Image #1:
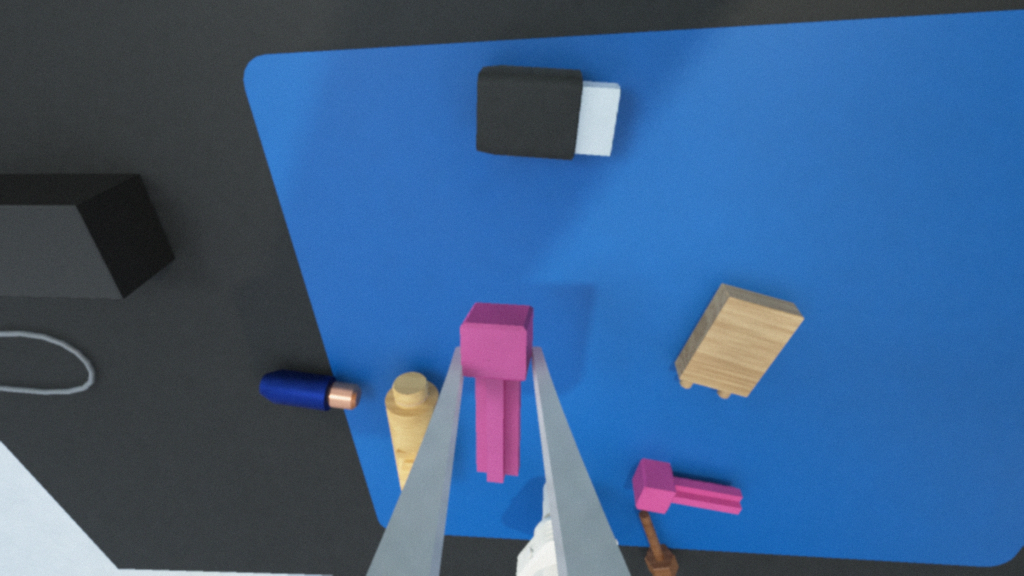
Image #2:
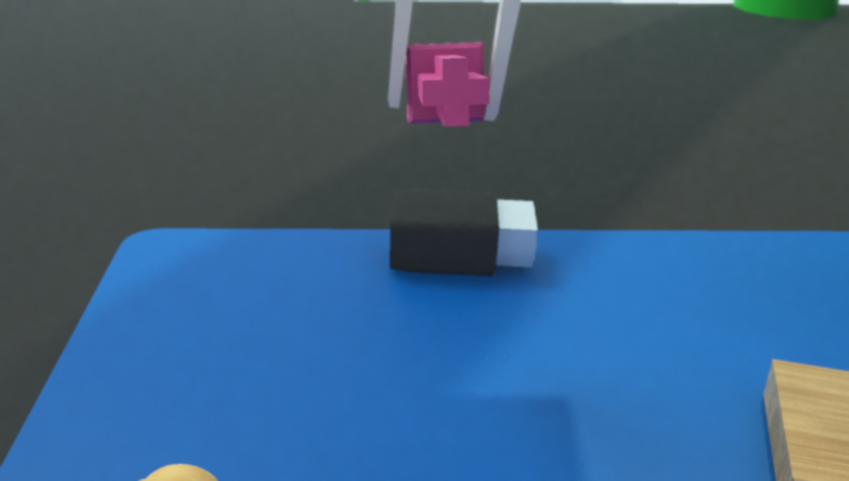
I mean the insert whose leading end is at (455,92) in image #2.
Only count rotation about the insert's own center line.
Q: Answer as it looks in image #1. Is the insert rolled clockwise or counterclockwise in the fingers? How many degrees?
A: 10° clockwise

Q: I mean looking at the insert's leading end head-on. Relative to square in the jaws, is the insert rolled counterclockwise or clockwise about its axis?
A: counterclockwise

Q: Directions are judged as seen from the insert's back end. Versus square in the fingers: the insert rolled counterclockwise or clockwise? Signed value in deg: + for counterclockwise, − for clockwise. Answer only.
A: -10

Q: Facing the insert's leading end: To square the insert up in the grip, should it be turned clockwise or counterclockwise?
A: clockwise
